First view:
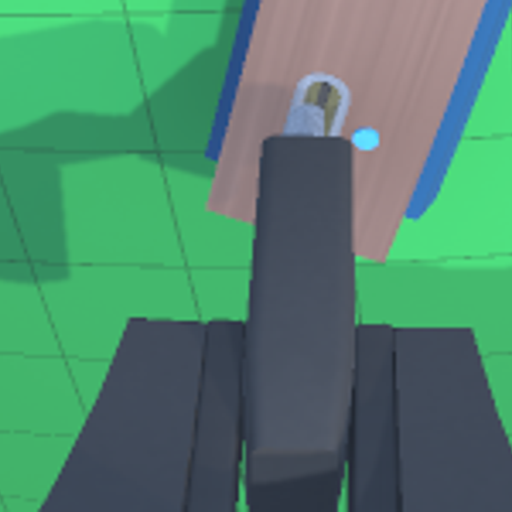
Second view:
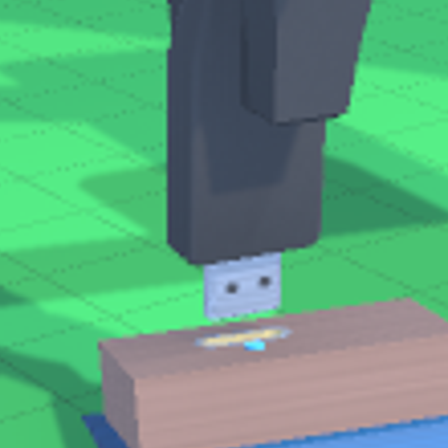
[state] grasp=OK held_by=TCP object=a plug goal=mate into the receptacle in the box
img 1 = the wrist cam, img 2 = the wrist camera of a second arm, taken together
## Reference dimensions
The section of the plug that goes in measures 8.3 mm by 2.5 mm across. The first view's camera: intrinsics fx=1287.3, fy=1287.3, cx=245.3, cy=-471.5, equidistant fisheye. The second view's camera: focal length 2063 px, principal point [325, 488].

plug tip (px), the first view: [307, 143]
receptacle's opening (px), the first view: [314, 121]
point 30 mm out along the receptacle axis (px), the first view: [208, 417]
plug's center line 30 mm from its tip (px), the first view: [294, 461]
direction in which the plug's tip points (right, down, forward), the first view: [0.06, -0.24, 0.97]
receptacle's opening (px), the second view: [243, 337]
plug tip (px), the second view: [241, 311]
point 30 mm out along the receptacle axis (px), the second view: [222, 34]
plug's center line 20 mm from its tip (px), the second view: [247, 118]
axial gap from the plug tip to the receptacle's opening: 2.7 mm
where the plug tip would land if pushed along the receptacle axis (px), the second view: [243, 337]
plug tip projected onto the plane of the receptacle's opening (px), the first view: [314, 121]

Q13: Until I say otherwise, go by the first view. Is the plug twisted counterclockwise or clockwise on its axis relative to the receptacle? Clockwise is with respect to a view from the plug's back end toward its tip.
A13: counterclockwise

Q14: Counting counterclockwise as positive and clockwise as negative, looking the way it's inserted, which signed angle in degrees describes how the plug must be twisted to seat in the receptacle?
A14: -11°

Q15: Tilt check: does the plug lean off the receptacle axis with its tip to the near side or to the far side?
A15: far side

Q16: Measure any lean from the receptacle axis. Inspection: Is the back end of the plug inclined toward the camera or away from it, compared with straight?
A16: The back end is inclined 3° toward the camera.

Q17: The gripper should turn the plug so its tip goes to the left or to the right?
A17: So the tip goes to the right.

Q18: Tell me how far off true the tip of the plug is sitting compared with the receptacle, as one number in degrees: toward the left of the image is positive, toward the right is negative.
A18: 11°
